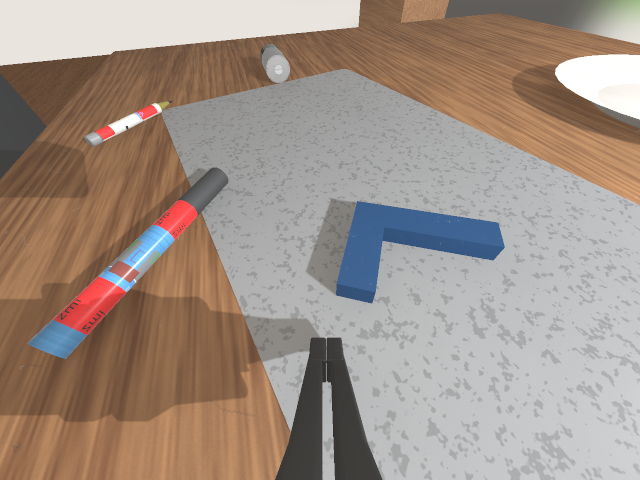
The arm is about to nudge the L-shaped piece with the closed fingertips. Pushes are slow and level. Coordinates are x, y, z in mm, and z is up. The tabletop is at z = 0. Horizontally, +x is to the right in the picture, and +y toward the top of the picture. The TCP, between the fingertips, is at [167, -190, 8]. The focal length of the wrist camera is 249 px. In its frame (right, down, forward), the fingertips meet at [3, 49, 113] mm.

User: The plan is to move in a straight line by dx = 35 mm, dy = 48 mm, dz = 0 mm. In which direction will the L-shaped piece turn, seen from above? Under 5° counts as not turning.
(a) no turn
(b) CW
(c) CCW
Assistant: a
